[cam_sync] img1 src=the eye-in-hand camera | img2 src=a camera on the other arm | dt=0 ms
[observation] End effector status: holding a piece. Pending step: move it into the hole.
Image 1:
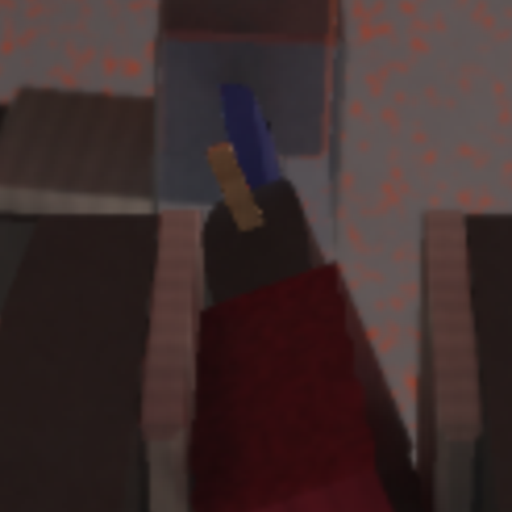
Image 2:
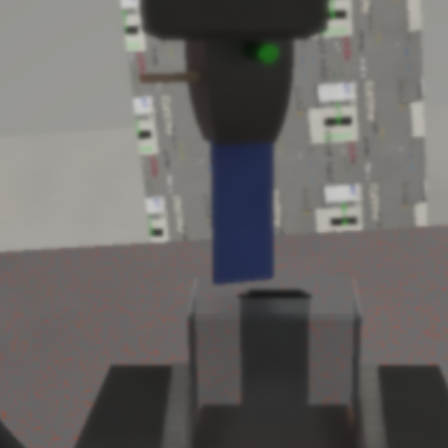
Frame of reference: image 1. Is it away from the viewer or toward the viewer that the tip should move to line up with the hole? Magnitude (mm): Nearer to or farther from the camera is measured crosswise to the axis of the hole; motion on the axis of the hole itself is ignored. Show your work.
Image 1: tip at (249, 119), hole at (247, 155)
Image 2: tip at (240, 280), hole at (274, 293)
Let g be the gap along the axis, d the offset away from image 1's camera, and s the offset to the right in image 1
s ≈ 0.1 mm
In image 1 it looks -2.1 mm out along the axis: 0.48 g + 0.88 d = -2.1
In image 2 it looks 1.2 mm out along the axis: 0.94 g + 0.01 d + 0.34 s = 1.2
Solving: g = 1.3 mm, d = -3.1 mm
=> away, 3.1 mm

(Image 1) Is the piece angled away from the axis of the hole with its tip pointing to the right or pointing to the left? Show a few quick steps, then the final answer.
Tip at (249, 119)
30 mm back along its center line: (300, 414)
If it were straight, that would be at (250, 413)
The difference has a component of 49.6 px to the right
At about 20.71 px/mm, that's 49.6 / 20.71 = 2.4 mm
Its tail end leans asin(2.4 / 30) = 5° that way, so its tip points to the left
=> left

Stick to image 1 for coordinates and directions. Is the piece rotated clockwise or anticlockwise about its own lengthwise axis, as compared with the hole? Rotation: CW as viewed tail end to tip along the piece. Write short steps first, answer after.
Across its tip, its midline runs from (236, 124) to (262, 114)
Matched to the hole, that would run from (235, 119) to (263, 119)
So it's rolled about 22° anticlockwise
=> anticlockwise
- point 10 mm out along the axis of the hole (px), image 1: (247, 242)
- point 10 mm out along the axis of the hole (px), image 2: (274, 186)
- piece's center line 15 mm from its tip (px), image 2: (239, 112)
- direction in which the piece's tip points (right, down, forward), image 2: [0.00, 0.93, 0.36]
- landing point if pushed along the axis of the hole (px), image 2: (241, 293)
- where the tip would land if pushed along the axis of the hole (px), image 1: (249, 109)
